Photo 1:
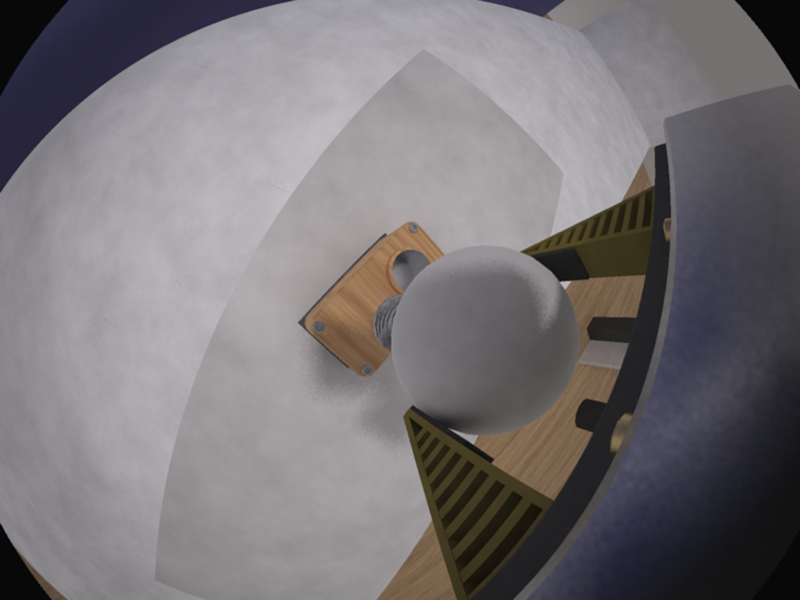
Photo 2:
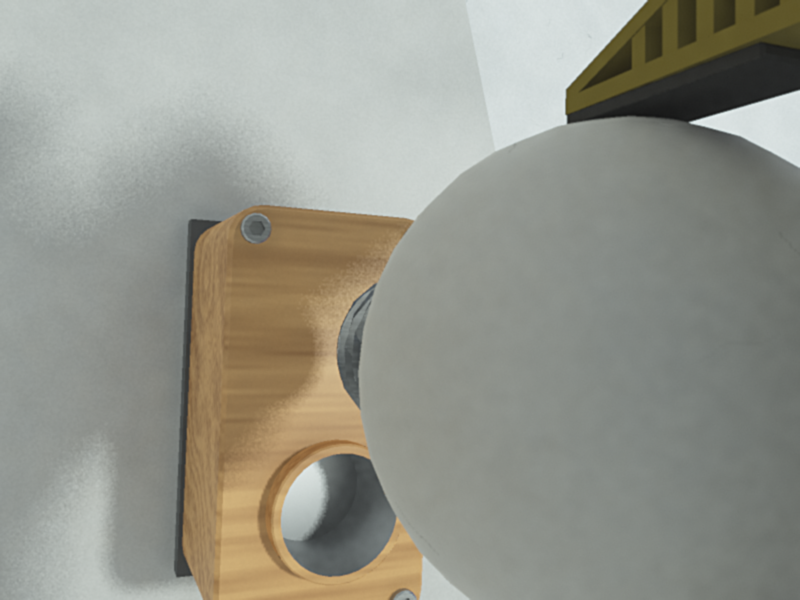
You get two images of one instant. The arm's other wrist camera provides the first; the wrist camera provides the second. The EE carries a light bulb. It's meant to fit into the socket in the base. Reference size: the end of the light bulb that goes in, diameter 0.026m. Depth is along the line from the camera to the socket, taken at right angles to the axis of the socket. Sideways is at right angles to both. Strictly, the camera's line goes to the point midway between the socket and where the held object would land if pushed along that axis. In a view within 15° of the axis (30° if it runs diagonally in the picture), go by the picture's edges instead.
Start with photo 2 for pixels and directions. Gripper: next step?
Tilt the light bulb's back end 3° away from the camera, pivoting on its leading end. Shift the light bulb 32.9 mm down in the image and 18.4 mm away from the camera. Then slide it straight in.
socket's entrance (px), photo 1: [412, 271]
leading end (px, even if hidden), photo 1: [398, 323]
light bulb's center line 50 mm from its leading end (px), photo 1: [469, 337]
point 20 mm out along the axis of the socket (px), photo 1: [429, 266]
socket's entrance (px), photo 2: [341, 514]
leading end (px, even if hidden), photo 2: [405, 351]
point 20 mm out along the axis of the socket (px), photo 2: [375, 542]
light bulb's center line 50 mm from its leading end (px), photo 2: [574, 373]
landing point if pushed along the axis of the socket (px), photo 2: [337, 340]
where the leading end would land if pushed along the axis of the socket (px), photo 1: [374, 320]
